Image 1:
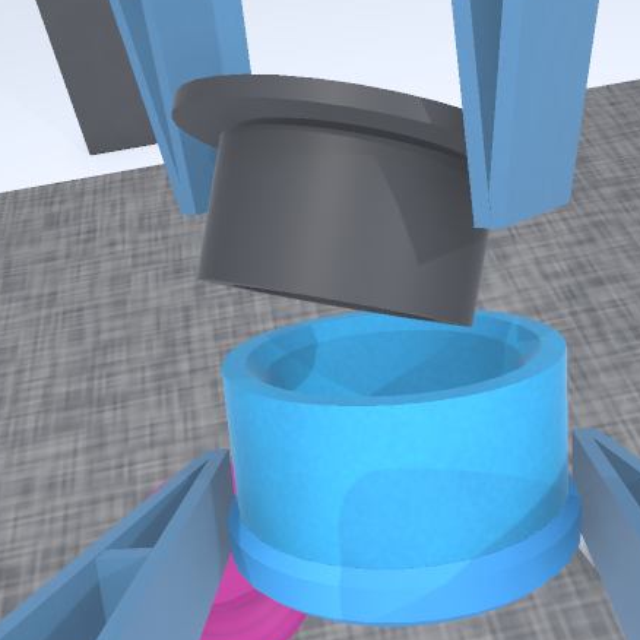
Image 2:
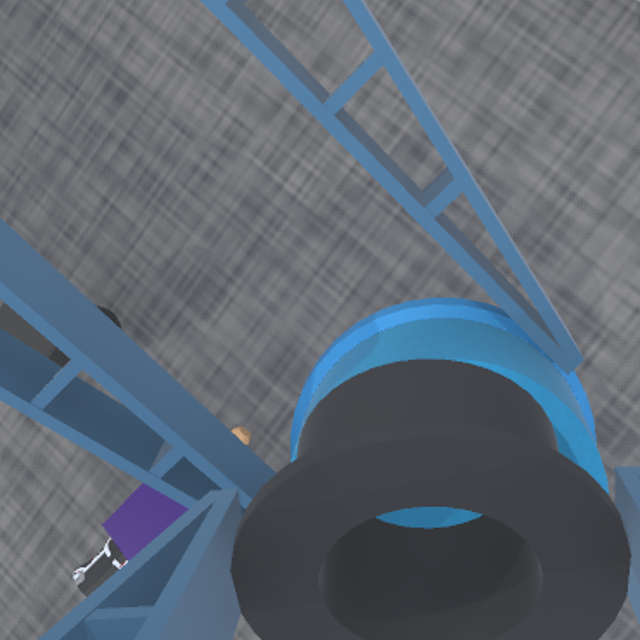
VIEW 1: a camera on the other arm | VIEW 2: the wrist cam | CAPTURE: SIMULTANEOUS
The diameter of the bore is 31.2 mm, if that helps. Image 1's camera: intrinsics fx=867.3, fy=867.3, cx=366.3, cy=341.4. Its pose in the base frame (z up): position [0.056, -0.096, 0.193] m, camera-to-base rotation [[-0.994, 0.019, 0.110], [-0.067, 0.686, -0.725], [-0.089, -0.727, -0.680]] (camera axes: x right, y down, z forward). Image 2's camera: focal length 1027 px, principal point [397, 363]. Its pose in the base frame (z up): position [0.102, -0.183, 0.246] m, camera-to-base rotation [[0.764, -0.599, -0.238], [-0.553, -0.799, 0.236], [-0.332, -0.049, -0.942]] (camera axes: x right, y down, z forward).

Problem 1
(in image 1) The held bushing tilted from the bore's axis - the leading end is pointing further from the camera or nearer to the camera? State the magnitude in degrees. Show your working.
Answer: If it were straight, the held bushing would be seen about 77° from end-on
It's seen about 91° from end-on
Its rear end leans 91 - 77 = 14° further from the camera, so its leading end points nearer to the camera
So: 14 degrees nearer
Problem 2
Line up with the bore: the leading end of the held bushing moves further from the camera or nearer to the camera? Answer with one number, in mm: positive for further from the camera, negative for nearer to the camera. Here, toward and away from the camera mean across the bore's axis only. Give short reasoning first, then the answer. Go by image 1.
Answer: Image 1: leading end at [335, 303], bore at [392, 347]
Image 2: leading end at [427, 460], bore at [446, 513]
Let g be the gap along the axis, d the offset away from image 1's camera, and s the offset to the right in image 1
s ≈ -6.0 mm
In image 1 it looks 5.2 mm out along the axis: 0.96 g + 0.27 d + 0.01 s = 5.2
In image 2 it looks -1.8 mm across the axis (right is positive): 0.69 d - 0.73 s = -1.8
Solving: g = 8.0 mm, d = -9.0 mm
So: 9.0
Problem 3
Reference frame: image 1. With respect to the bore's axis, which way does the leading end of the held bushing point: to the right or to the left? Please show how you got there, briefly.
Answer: Leading end at [335, 303]
10 mm back along its center line: [351, 211]
If it were straight, that would be at [327, 210]
The difference has a component of 23.0 px to the right
At about 9.44 px/mm, that's 23.0 / 9.44 = 2.4 mm
Its rear end leans asin(2.4 / 10) = 14° that way, so its leading end points to the left
So: left
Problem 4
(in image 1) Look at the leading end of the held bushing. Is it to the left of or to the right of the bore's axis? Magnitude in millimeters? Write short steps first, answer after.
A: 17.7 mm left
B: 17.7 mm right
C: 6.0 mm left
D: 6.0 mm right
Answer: Leading end at [335, 303], bore at [392, 347]
Gap along the axis ≈ 8.0 mm
Pushed straight in, it lands at [341, 374]
Its miss has a component of 52.4 px to the left
Scale that way ≈ 8.69 px/mm
Offset = 52.4 / 8.69 = 6.0 mm
So: C
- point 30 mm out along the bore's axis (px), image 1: [374, 88]
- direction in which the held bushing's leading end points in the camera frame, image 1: [-0.17, 0.99, 0.01]
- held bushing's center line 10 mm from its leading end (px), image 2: [429, 525]
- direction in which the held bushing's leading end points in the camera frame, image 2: [0.00, -0.62, 0.78]
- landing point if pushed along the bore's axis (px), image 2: [426, 434]
